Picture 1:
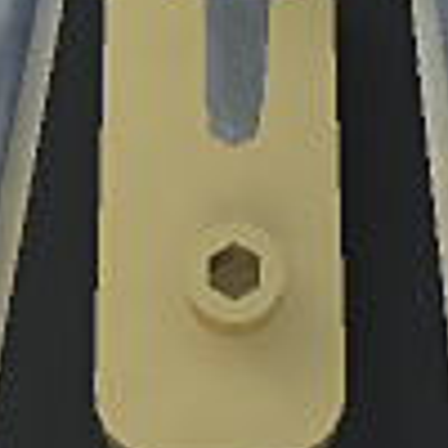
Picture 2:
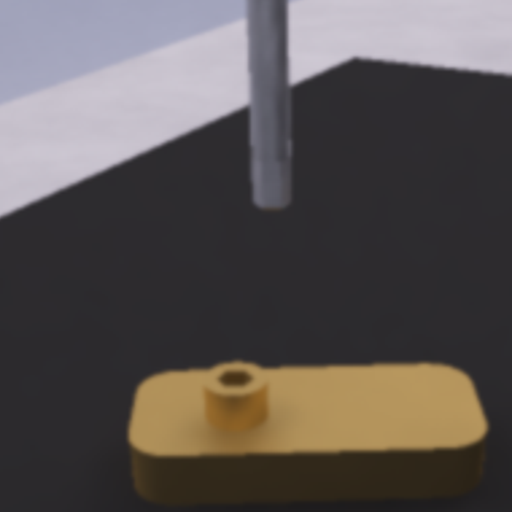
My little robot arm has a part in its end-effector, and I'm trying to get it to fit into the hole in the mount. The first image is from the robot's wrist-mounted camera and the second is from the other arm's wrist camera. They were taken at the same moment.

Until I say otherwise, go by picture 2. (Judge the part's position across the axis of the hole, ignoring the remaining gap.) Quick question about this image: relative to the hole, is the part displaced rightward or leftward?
It's displaced rightward.

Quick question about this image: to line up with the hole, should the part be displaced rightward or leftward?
It should be displaced leftward.
